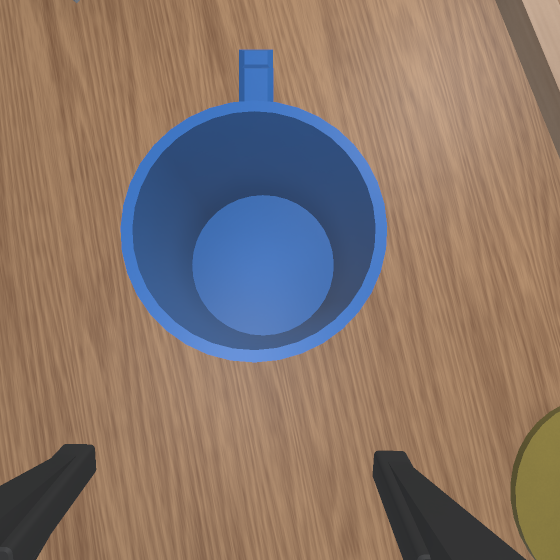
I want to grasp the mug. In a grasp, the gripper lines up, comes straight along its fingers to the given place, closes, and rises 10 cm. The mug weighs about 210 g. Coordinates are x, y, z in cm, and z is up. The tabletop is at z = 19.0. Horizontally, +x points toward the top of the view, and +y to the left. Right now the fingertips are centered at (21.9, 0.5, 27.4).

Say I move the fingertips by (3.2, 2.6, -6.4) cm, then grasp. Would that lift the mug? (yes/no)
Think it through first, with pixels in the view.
Open fingertips: (109, 332) and (278, 337)
Their height above the table: 2.0 cm
Way in: a finger hits the mug at (281, 345).
Answer: no

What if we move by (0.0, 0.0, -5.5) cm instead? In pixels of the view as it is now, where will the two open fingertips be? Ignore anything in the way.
(157, 409) and (339, 413)

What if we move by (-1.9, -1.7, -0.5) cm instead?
(159, 520) and (427, 525)

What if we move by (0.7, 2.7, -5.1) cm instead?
(91, 395) and (277, 399)

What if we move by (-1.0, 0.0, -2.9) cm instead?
(134, 455) and (352, 459)

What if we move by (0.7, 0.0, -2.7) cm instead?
(133, 407) and (352, 412)

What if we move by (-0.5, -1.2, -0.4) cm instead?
(144, 472) and (411, 477)

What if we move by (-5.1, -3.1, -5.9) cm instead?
(229, 529) and (411, 533)
